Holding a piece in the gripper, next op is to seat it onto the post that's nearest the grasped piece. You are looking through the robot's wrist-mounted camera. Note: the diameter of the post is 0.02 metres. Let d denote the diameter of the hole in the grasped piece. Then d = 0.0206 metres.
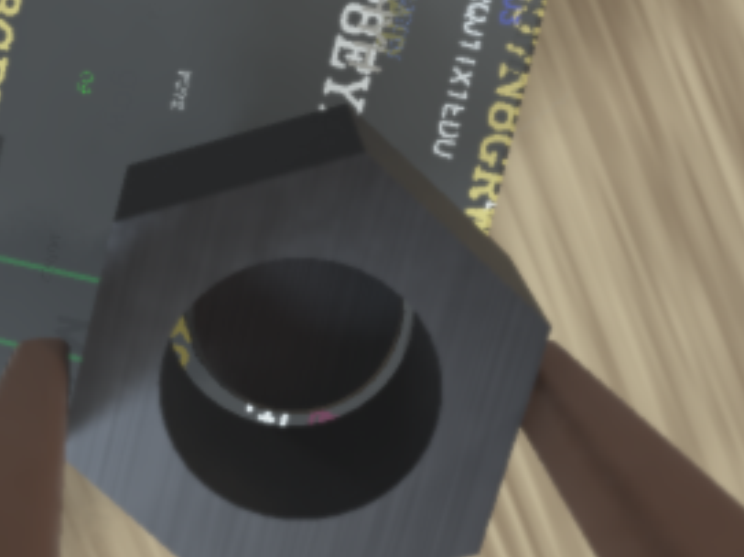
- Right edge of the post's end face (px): (399, 308)
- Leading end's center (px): (289, 312)
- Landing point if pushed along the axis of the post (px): (281, 300)
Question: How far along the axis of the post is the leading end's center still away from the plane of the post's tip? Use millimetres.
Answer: Unclear from nearly end-on: roughly 0 to 11 mm. A look from the side would help.
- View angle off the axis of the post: 12 degrees
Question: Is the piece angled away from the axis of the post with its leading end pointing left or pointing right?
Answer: Right
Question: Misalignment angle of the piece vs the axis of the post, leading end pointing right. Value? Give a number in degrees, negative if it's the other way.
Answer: 4
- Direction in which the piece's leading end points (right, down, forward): [0.08, -0.24, 0.97]
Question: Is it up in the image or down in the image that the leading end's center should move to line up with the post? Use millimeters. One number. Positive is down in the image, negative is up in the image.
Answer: 0.7
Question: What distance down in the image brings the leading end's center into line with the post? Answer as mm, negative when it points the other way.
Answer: 0.7
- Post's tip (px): (296, 308)
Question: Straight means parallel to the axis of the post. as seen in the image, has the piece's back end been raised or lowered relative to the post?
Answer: it's been lowered.
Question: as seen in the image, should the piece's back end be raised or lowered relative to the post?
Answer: it should be raised.
